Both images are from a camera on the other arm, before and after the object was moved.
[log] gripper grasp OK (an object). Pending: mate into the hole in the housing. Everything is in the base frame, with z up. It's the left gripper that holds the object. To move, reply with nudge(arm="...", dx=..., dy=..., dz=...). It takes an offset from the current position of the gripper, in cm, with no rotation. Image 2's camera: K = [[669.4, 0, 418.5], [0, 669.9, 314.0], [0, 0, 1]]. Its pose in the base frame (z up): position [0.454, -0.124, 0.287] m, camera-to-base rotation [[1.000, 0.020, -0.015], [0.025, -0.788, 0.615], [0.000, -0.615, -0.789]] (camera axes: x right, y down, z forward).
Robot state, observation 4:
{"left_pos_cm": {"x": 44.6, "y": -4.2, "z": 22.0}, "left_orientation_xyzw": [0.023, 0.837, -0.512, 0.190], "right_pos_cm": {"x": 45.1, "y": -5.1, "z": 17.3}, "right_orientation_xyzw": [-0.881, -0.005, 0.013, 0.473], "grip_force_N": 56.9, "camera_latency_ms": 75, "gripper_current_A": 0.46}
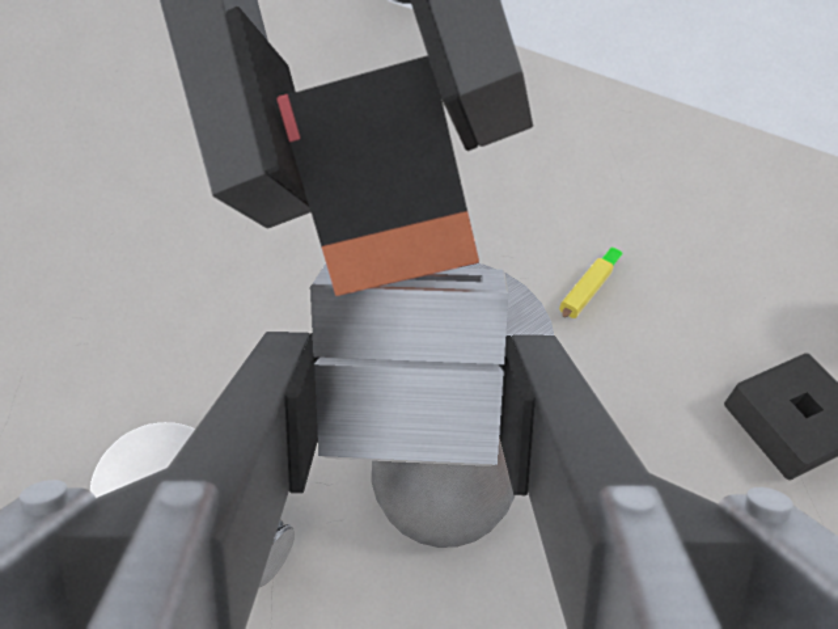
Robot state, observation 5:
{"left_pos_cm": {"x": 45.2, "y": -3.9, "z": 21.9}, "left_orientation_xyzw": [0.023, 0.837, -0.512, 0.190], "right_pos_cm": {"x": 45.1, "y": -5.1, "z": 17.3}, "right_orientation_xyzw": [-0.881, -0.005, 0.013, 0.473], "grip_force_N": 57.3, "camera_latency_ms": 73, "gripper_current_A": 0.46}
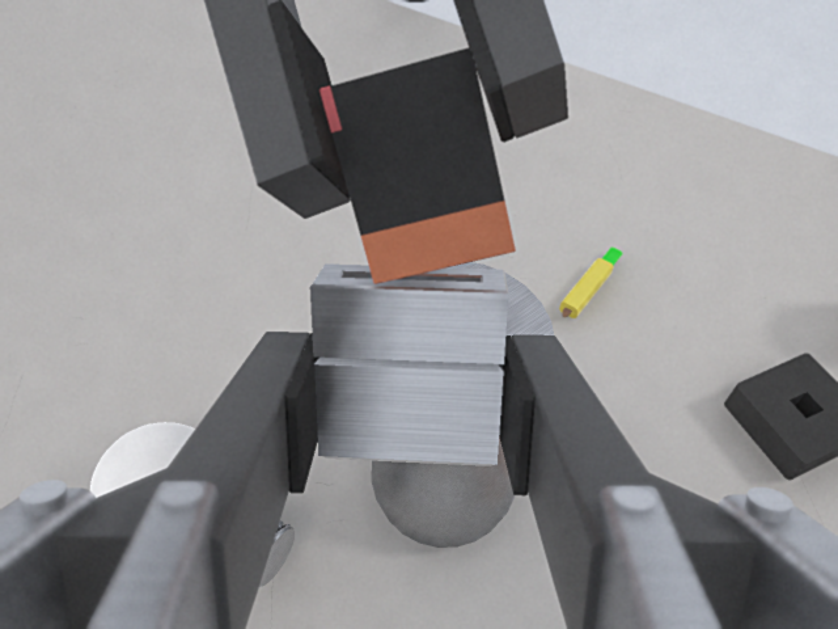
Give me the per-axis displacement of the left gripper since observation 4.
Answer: {"x": 0.6, "y": 0.3, "z": -0.1}

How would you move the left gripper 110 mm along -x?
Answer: nudge(arm="left", dx=-11.0, dy=0.0, dz=0.0)
